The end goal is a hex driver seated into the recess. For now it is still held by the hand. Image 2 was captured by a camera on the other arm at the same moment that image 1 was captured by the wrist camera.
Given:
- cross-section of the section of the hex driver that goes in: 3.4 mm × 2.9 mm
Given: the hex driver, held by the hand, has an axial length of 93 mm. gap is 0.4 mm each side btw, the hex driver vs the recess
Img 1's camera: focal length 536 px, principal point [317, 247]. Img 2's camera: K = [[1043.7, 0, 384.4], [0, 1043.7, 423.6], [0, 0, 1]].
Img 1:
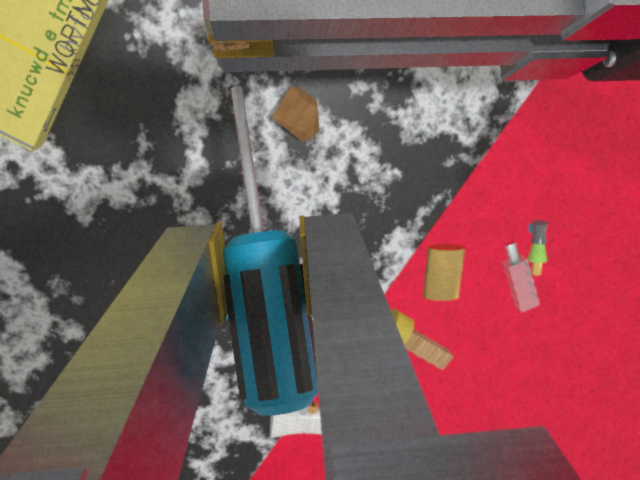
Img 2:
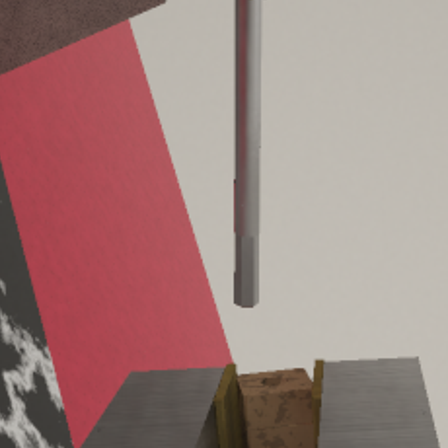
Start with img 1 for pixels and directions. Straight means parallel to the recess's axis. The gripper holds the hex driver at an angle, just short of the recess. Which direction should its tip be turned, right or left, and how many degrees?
Right, 3 degrees
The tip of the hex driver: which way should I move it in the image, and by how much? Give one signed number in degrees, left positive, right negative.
-3°
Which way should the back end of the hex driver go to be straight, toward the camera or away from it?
Away from the camera, by 6°.
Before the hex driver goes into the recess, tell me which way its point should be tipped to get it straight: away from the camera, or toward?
Toward
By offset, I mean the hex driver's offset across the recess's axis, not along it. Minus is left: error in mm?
1.2 mm
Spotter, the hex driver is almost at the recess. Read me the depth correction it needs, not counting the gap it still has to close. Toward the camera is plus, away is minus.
+2.9 mm
